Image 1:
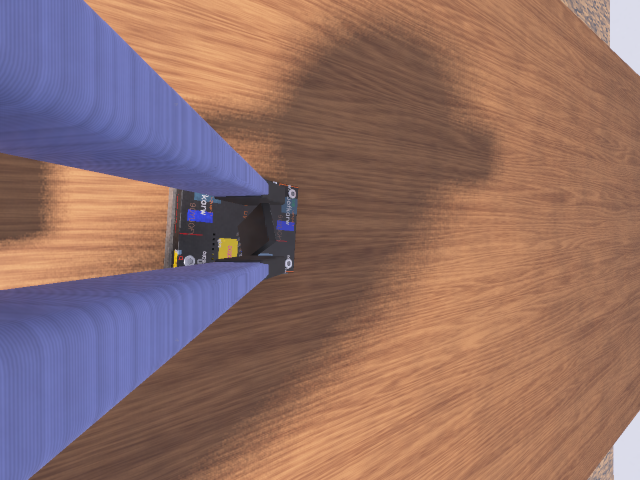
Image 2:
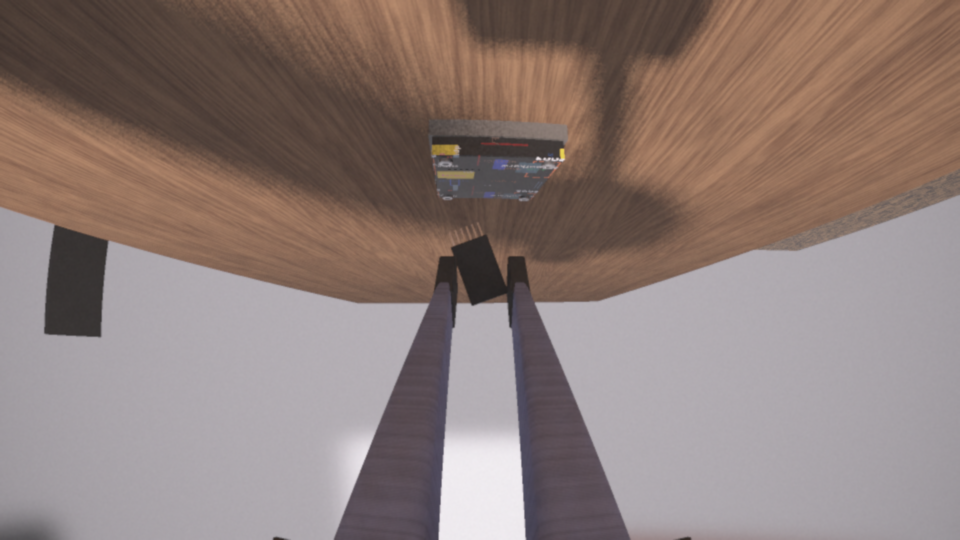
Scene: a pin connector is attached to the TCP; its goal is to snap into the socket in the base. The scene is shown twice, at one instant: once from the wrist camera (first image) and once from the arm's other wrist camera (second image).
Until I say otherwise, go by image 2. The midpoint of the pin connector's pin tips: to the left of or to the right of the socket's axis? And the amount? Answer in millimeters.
0 mm
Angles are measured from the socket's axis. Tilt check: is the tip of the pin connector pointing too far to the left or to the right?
left
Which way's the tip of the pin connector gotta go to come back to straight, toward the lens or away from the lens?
Toward
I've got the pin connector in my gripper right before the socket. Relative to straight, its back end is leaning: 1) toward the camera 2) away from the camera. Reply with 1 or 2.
1
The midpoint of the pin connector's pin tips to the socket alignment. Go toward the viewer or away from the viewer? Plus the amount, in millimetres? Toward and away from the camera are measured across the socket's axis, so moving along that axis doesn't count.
1 mm toward
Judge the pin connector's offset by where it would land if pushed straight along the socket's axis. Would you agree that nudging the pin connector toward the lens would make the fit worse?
No
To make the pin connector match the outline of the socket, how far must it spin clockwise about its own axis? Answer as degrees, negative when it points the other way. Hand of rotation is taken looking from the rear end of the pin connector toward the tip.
+4
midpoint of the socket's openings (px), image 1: x=213, y=246
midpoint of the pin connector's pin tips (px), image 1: x=238, y=248
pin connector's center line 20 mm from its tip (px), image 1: x=255, y=232
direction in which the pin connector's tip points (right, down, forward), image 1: [-0.55, 0.33, 0.77]
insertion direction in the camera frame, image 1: [-0.65, -0.01, 0.76]
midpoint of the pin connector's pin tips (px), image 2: x=463, y=227
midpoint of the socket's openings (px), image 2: x=464, y=169
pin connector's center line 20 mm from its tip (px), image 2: x=479, y=271
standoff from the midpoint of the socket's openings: 26 mm
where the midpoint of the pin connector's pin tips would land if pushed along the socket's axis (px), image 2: x=464, y=170
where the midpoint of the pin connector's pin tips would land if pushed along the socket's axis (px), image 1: x=215, y=246
